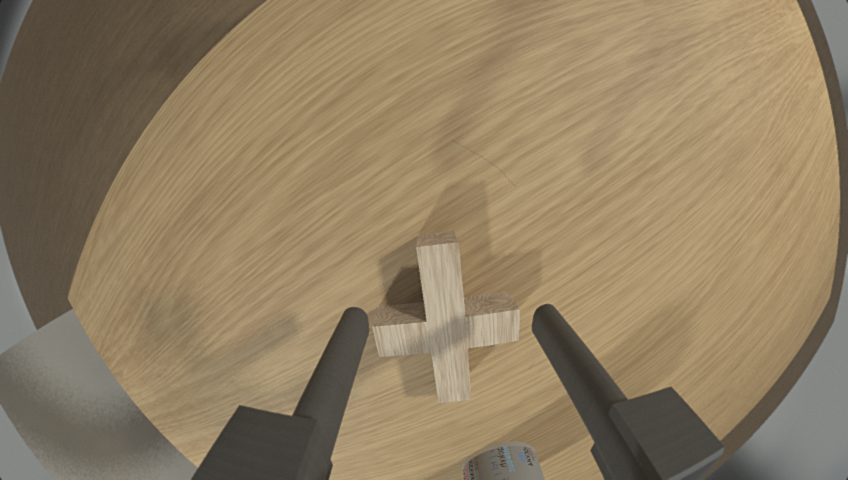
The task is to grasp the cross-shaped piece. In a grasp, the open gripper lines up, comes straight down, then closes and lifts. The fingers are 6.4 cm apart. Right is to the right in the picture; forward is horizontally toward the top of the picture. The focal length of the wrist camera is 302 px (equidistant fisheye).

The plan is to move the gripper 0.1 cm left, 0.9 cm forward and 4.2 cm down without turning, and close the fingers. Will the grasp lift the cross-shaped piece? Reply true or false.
true

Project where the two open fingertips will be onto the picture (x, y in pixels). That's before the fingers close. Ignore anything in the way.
(380, 265) and (505, 264)

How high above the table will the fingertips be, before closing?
1.2 cm

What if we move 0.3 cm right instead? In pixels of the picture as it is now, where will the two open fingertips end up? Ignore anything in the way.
(377, 323) and (539, 319)

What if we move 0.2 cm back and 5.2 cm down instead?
(385, 278) and (501, 277)

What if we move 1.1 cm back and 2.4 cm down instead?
(379, 318) and (513, 316)

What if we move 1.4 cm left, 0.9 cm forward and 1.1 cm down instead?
(339, 290) and (493, 290)
